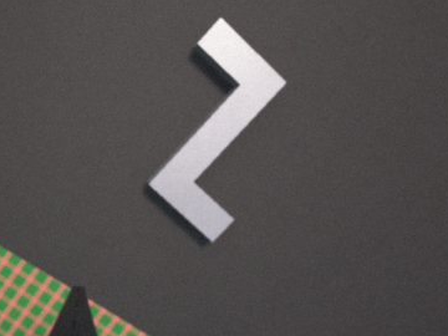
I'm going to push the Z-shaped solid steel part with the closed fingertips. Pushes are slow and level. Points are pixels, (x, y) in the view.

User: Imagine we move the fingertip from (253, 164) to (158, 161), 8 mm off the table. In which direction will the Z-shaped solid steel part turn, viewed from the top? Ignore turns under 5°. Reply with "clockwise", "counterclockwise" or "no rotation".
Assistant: clockwise
